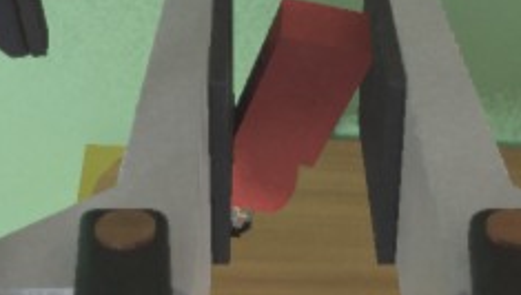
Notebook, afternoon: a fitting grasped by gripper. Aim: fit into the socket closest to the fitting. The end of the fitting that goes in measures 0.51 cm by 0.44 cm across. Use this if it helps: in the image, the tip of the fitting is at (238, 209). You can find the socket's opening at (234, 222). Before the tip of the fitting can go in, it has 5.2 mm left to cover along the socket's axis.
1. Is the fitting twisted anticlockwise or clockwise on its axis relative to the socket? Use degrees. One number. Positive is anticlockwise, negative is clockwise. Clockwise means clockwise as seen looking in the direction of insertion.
-1
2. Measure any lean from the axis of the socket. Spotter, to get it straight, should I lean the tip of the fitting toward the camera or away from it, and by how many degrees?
Toward the camera, 19°
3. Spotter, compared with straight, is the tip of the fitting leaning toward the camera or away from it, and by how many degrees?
Away from the camera, 19°
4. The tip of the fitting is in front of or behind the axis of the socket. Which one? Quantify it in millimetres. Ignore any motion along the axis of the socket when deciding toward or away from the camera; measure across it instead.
3.1 mm in front
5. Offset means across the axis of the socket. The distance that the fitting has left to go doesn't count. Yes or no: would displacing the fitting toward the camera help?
No
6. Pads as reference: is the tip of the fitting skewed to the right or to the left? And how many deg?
15° left
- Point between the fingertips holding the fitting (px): (297, 43)
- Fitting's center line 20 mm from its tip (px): (275, 133)
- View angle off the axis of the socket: 48°
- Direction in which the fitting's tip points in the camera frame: [-0.25, 0.56, 0.79]
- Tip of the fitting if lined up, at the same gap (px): (236, 194)
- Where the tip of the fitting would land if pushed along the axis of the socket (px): (235, 237)
